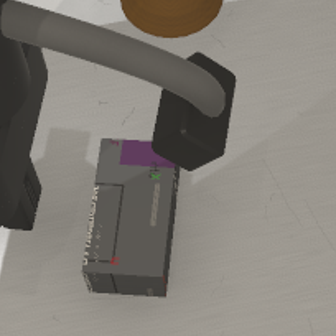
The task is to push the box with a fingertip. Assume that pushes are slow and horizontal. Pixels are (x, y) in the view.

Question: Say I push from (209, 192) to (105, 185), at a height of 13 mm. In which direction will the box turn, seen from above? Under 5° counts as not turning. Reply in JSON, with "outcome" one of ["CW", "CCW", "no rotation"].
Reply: {"outcome": "CCW"}
